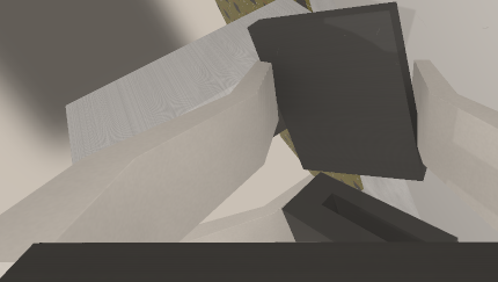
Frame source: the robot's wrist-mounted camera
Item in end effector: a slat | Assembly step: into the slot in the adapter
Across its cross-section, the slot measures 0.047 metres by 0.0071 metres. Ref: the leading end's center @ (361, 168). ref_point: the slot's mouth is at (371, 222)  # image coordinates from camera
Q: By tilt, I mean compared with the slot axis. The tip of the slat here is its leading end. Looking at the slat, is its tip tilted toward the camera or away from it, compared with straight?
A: toward
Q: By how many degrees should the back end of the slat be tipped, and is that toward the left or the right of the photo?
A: 2°, toward the right.
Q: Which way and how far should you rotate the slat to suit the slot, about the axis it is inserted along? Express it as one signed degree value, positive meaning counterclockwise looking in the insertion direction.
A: -18°
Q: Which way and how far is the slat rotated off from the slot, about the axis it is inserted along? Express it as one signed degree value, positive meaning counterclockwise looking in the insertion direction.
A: +18°
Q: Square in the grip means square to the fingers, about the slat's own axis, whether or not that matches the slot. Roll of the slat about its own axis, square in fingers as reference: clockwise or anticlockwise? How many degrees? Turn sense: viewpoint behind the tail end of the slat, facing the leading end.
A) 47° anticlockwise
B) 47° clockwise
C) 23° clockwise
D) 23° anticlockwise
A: C
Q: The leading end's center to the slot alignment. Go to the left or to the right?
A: left
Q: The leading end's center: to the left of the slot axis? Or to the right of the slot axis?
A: right
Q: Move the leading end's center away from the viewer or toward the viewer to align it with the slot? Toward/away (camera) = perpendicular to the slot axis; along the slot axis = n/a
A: toward
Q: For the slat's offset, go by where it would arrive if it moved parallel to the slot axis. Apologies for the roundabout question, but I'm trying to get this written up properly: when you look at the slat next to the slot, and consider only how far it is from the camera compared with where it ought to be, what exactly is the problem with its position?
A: It's too far from the camera
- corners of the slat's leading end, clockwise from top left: (311, 158), (427, 167), (423, 181), (303, 169)
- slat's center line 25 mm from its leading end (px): (344, 112)
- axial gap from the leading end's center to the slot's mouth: 22.1 mm
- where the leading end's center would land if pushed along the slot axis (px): (371, 209)
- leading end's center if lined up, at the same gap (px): (360, 181)
